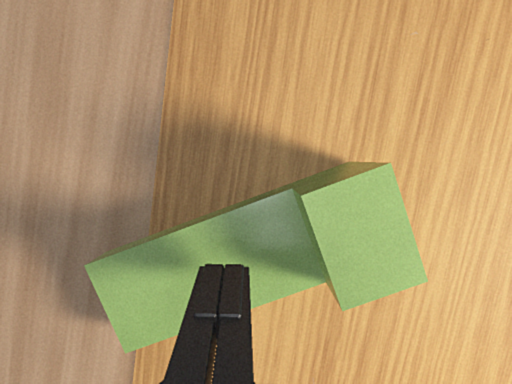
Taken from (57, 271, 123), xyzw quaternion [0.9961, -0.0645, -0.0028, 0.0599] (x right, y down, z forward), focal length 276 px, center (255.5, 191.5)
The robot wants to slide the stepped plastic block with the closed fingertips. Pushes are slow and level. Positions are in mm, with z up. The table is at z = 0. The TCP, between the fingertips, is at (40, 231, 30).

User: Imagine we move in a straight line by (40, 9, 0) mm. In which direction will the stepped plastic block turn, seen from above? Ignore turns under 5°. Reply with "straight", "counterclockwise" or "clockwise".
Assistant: straight

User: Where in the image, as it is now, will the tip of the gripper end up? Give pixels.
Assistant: (335, 240)

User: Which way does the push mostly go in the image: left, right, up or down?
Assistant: right

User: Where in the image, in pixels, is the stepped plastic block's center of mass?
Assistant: (264, 249)
